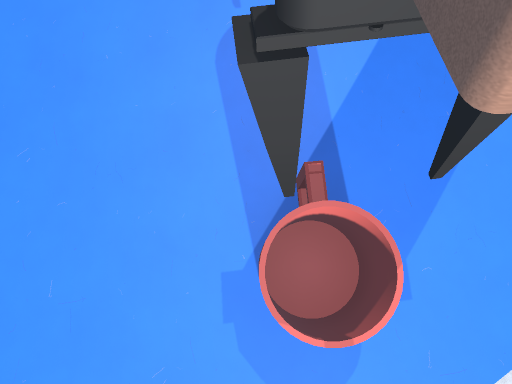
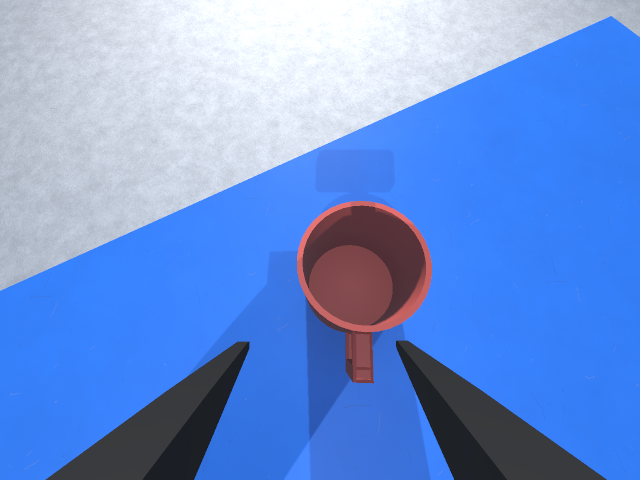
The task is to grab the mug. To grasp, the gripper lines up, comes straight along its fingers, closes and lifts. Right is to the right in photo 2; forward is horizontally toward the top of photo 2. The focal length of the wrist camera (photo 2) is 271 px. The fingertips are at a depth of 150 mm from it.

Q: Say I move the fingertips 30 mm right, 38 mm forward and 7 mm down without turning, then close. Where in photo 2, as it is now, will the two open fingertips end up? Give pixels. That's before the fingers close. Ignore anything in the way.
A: (305, 279) and (435, 278)

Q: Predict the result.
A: A finger hits the mug on the way in.
